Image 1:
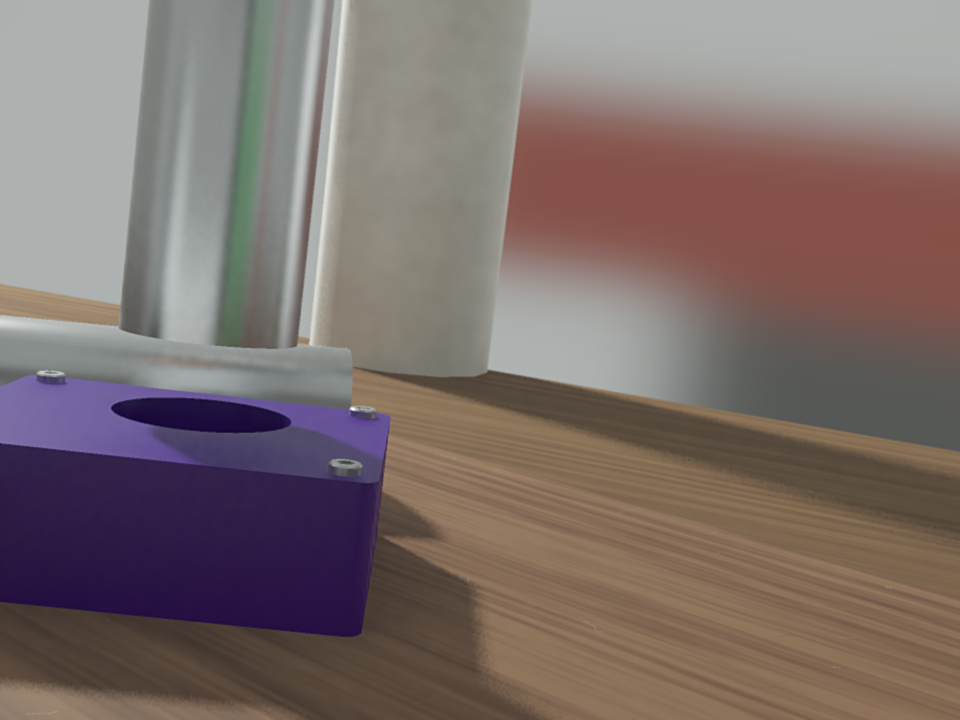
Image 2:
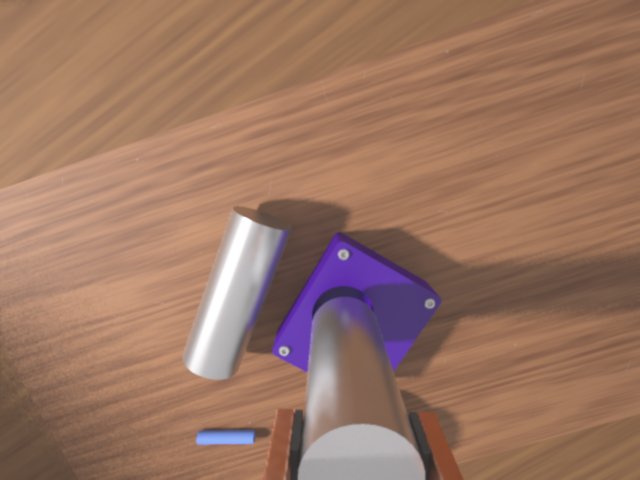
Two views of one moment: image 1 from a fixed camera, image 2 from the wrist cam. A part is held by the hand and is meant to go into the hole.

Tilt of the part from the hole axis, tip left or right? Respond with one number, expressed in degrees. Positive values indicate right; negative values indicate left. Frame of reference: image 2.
+1

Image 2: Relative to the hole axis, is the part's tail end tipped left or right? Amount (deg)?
Left, 1°

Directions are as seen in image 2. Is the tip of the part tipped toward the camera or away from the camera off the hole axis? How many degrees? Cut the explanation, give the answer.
Away, 1°
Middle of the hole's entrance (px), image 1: [202, 414]
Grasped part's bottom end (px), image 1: [209, 336]
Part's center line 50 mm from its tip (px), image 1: [237, 57]
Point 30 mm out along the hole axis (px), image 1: [218, 251]
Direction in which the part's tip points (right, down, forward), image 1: [-0.12, 0.99, 0.09]
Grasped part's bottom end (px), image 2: [344, 328]
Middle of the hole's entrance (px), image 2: [342, 315]
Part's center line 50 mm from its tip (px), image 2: [351, 391]
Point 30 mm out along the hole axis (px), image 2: [347, 343]
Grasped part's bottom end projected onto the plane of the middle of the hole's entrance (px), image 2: [342, 315]
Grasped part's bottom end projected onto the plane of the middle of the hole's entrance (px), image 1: [202, 414]
